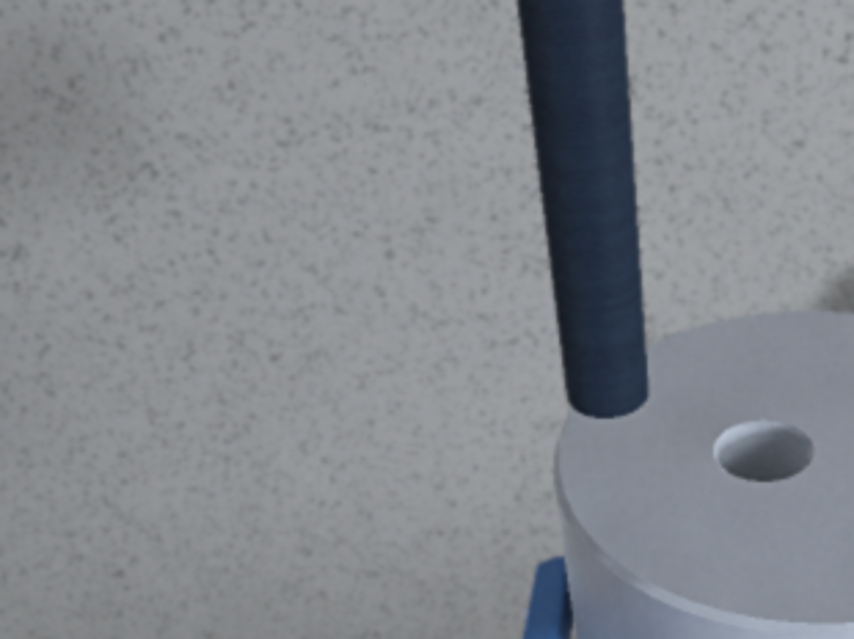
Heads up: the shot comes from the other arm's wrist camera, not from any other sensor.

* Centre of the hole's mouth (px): (763, 450)
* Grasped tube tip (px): (607, 392)
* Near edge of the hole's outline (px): (766, 479)
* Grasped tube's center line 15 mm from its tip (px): (592, 229)
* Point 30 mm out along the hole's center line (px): (765, 115)
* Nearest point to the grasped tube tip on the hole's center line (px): (764, 374)
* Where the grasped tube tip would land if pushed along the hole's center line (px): (615, 469)
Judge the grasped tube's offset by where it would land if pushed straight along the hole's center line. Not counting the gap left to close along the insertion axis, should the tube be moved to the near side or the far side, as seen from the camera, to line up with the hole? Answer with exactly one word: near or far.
far
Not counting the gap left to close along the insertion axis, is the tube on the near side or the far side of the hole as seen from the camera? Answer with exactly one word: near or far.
near
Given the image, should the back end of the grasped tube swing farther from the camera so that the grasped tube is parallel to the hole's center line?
Yes
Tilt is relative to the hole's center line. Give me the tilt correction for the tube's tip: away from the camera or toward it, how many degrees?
Toward the camera, 3°
